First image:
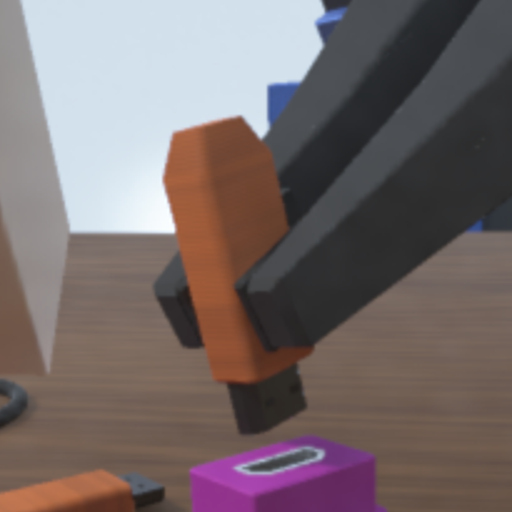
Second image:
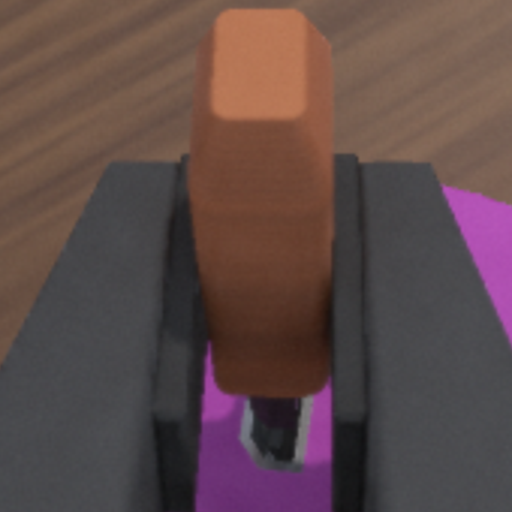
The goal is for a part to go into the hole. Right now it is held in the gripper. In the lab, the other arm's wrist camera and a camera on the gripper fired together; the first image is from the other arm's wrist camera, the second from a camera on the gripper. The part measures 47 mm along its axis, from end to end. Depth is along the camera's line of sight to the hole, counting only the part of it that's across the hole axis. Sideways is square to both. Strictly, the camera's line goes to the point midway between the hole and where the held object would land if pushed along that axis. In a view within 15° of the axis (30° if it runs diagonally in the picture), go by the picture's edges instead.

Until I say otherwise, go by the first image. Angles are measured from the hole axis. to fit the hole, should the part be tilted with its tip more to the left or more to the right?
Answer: left
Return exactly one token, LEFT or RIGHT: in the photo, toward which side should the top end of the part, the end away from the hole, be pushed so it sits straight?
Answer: RIGHT
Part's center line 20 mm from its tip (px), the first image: [249, 299]
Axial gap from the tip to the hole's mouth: 7.2 mm
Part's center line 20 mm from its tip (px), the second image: [269, 259]
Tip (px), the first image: [277, 419]
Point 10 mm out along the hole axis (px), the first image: [282, 402]
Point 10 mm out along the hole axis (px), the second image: [264, 361]
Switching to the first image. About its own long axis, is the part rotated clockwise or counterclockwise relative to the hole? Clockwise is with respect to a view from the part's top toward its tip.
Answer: Counterclockwise
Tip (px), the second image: [274, 365]
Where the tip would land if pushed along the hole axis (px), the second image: [285, 387]
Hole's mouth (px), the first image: [283, 461]
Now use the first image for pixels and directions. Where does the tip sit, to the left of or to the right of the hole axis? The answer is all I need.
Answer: Left
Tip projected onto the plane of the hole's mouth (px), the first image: [279, 461]
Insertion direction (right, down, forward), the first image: [0.02, 0.93, 0.35]
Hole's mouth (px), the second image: [280, 393]
